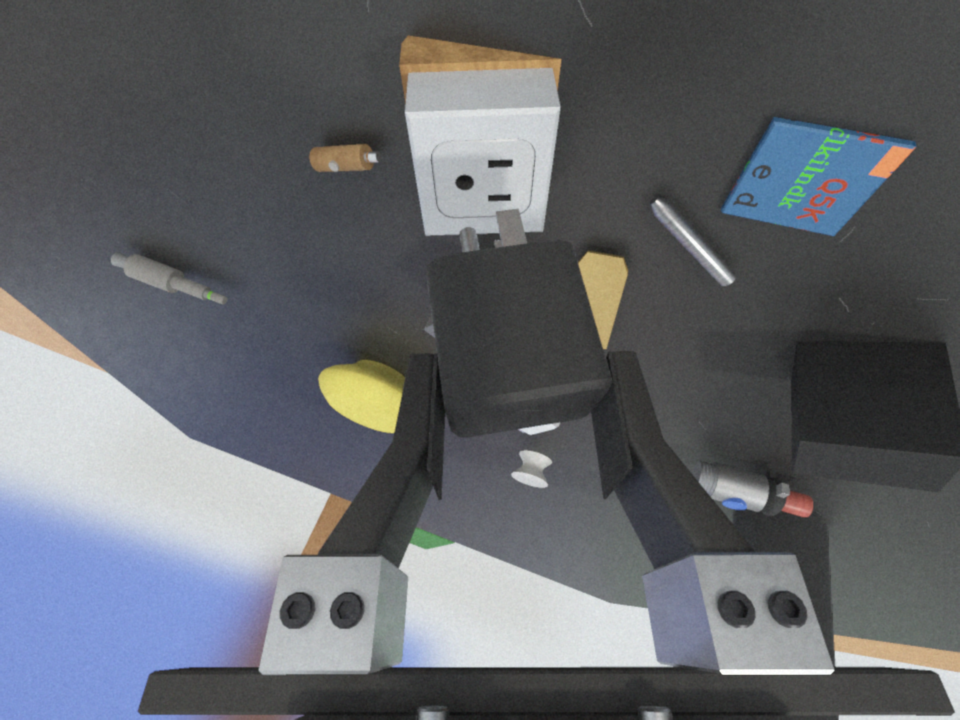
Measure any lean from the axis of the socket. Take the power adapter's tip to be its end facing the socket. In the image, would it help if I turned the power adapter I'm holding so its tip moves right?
Yes

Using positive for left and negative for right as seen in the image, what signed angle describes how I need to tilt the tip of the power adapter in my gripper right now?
-7.1°

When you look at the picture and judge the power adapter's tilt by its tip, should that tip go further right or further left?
The tip should go further right.

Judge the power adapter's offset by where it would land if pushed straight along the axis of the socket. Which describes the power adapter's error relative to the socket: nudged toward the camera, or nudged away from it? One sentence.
It's nudged toward the camera.

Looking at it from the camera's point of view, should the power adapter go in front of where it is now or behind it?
behind

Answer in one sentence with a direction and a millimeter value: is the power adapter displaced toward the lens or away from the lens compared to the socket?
It is displaced 2.3 mm toward the lens.

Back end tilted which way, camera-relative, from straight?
Away from the camera.
